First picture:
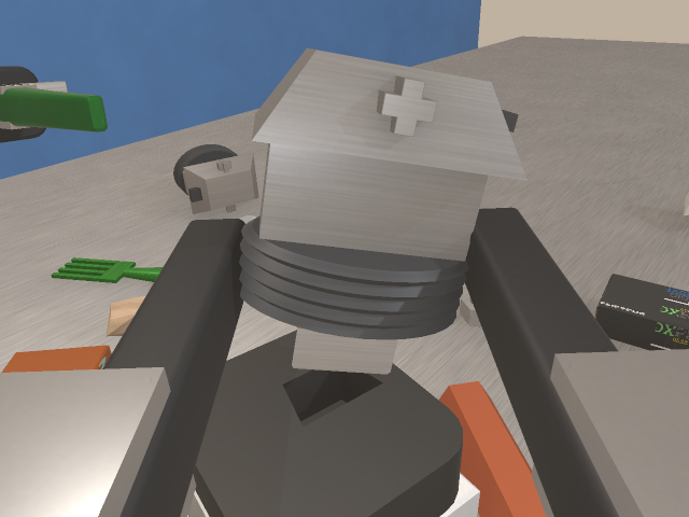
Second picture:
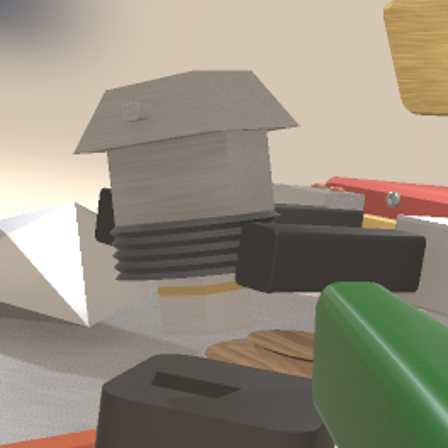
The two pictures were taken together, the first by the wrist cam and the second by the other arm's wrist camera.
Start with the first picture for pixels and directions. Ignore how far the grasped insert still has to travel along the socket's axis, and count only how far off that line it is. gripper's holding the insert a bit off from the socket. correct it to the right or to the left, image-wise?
to the left
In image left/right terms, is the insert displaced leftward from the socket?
No
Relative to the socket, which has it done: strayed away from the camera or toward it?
toward
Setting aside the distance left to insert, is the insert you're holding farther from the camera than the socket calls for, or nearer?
Nearer
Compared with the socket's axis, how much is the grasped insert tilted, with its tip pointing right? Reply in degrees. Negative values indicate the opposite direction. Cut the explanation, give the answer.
-13
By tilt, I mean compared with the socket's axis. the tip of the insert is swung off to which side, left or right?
left
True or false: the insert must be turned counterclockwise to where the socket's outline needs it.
True
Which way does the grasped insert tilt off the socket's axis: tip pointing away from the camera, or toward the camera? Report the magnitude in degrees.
toward, 7 degrees
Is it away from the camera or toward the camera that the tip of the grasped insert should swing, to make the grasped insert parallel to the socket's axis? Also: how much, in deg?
away, 7 degrees
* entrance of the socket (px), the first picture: (327, 386)
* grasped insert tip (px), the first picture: (337, 354)
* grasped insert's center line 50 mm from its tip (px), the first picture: (380, 128)
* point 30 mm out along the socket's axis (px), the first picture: (319, 280)
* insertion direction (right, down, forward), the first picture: [0.04, 0.87, 0.49]
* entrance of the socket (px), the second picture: (191, 385)
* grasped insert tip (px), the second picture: (204, 330)
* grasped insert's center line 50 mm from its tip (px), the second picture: (182, 128)
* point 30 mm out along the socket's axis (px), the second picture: (208, 266)
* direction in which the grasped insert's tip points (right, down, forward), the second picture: [0.11, 0.99, 0.11]
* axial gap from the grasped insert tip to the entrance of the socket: 13.1 mm
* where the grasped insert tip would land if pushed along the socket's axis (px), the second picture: (197, 381)
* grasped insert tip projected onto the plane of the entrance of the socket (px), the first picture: (340, 398)
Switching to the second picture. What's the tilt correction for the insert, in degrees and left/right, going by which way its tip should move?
14° left
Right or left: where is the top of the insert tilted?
left
